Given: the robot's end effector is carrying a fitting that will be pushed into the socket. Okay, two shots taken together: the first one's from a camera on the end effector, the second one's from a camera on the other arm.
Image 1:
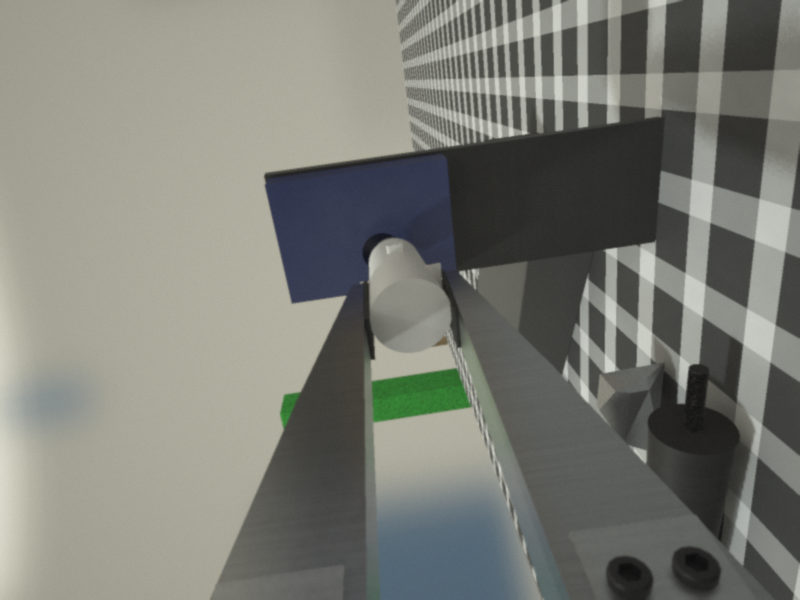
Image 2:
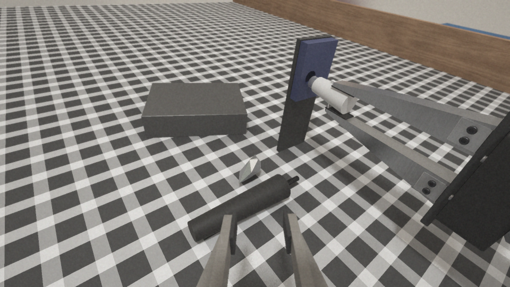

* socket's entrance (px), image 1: (382, 252)
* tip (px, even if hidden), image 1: (391, 254)
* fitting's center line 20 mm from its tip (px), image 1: (398, 275)
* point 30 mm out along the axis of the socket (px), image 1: (388, 285)
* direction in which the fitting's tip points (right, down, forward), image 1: [-0.12, -0.41, 0.90]
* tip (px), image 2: (312, 81)
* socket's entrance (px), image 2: (310, 77)
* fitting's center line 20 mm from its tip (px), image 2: (326, 89)
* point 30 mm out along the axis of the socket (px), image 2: (331, 89)
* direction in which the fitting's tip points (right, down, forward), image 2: [-0.56, -0.57, 0.60]
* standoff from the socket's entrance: 3.5 mm
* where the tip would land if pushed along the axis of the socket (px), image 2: (309, 80)
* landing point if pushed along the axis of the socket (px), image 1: (391, 250)
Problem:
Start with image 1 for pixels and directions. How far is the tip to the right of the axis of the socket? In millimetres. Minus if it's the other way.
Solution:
+3.1
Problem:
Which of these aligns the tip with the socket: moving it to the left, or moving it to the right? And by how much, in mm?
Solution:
3.1 mm left
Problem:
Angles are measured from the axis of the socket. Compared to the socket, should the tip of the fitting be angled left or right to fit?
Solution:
Right.
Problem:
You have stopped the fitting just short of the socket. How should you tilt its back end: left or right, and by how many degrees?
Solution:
Left, 2°
